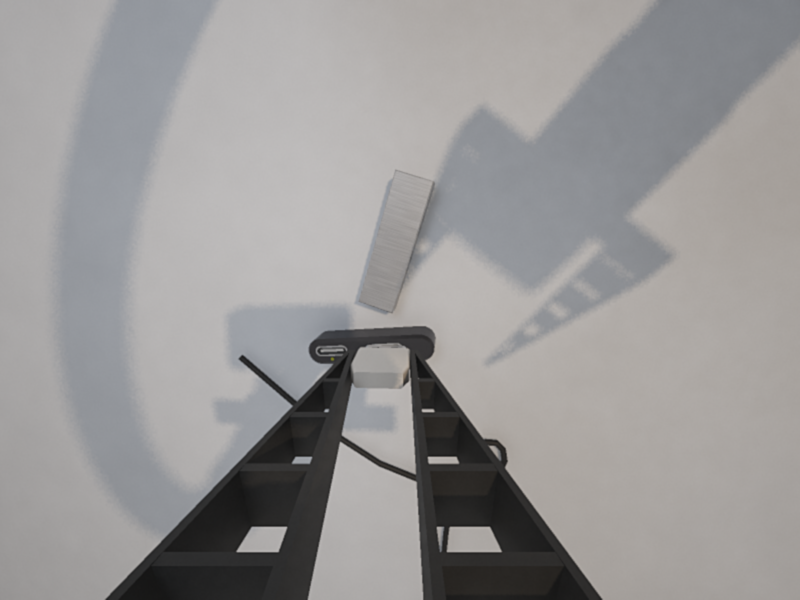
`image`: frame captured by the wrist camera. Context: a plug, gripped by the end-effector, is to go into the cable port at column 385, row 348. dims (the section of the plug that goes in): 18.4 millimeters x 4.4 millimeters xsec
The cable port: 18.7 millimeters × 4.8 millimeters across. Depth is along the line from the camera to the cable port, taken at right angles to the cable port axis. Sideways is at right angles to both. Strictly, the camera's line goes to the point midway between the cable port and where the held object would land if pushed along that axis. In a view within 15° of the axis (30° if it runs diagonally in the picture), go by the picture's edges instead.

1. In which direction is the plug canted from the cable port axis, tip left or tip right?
Left

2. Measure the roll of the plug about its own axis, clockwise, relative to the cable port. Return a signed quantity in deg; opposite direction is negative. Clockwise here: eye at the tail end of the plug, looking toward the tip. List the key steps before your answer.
Across its tip, its midline runs from [364, 349] to [406, 350]
Matched to the cable port, that would run from [365, 351] to [406, 348]
So it's rolled about 6° clockwise
=> 6

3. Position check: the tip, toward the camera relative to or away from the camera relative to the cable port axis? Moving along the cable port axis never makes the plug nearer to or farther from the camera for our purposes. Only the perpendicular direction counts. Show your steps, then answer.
Tip at [385, 350], cable port at [385, 348]
Gap along the axis ≈ 44.5 mm
Pushed straight in, it lands at [401, 318]
Its miss has a component of 33.9 px toward the camera
Scale that way ≈ 1.59 px/mm
Offset = 33.9 / 1.59 = 21.3 mm
=> Toward

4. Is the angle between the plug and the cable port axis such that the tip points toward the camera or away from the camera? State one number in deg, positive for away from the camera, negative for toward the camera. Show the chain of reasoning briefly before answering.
Tip at [385, 350]
30 mm back along its center line: [378, 379]
If it were straight, that would be at [367, 385]
The difference has a component of 9.4 px toward the camera
At about 2.59 px/mm, that's 9.4 / 2.59 = 3.6 mm
Its tail end leans asin(3.6 / 30) = 7° that way, so its tip points away from the camera
=> 7
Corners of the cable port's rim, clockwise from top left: [370, 345], [400, 344], [401, 352], [371, 353]
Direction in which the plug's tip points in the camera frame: [0.04, -0.16, 0.99]
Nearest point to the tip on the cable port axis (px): [365, 388]
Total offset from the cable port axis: 21.3 mm
